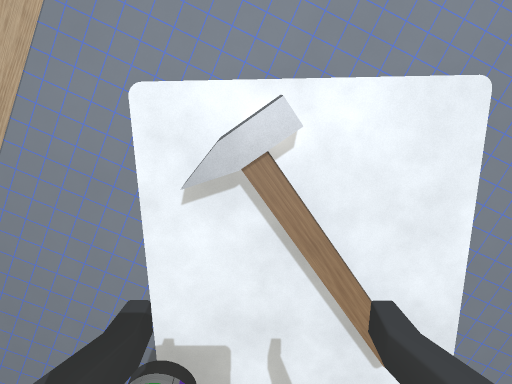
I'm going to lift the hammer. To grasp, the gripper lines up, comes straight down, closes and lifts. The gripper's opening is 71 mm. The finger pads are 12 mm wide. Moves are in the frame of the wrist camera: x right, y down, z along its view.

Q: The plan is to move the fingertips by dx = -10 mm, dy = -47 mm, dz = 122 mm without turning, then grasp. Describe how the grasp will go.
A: The fingers miss it, and close on air.

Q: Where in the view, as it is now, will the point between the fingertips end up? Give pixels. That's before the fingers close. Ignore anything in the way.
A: (242, 182)
